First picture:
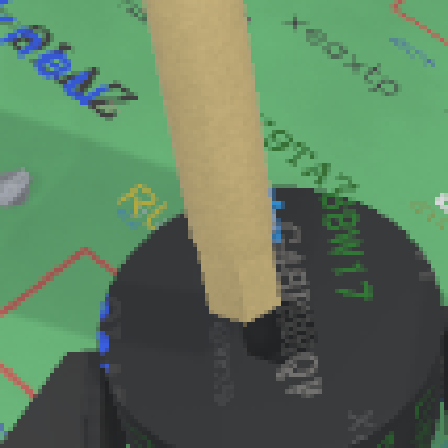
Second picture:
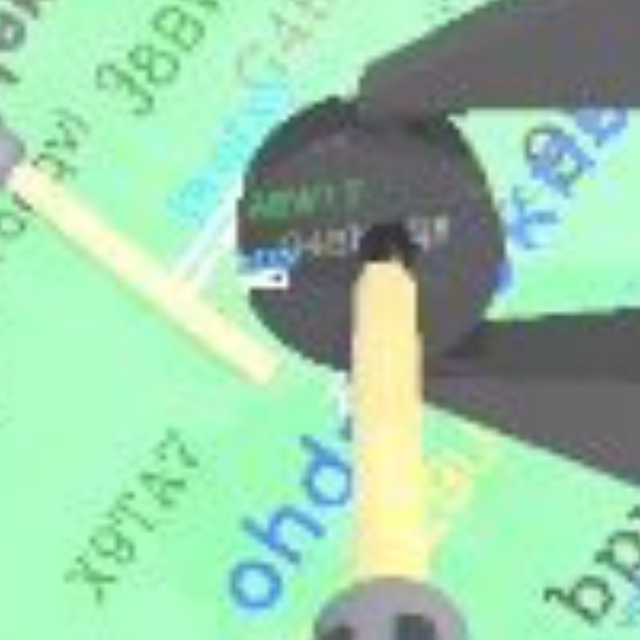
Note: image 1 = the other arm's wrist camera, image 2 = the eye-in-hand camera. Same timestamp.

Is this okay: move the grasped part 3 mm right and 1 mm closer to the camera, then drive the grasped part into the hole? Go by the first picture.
No. Tilt the grasped part's tail end 4 deg closer to the camera, pivoting on its leading end. Then make that move, and push it straight in.
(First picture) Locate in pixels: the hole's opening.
(277, 330)
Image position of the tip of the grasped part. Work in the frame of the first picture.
(244, 296)
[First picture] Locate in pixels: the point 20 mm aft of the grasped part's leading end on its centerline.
(218, 148)
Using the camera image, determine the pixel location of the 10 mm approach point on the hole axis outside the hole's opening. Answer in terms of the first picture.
(269, 270)
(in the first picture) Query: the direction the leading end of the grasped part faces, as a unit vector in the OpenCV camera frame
[0.14, 0.78, 0.61]
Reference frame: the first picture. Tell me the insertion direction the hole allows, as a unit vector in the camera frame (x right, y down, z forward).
[0.13, 0.74, 0.66]
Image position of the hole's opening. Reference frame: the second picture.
(387, 248)
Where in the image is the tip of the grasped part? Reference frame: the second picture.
(384, 283)
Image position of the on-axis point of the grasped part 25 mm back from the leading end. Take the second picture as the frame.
(386, 370)
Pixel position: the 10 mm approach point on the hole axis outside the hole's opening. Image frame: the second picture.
(393, 279)
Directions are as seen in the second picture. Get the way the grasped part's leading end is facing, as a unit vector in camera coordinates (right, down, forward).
[0.04, -0.59, 0.81]
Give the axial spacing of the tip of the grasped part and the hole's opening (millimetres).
5
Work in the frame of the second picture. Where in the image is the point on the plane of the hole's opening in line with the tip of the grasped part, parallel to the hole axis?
(381, 268)
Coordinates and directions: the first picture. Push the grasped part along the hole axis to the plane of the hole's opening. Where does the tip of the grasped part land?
(249, 326)
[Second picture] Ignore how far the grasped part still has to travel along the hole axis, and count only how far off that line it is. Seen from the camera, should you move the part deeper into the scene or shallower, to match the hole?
Shallower
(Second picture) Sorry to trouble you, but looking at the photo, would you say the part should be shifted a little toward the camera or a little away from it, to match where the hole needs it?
toward
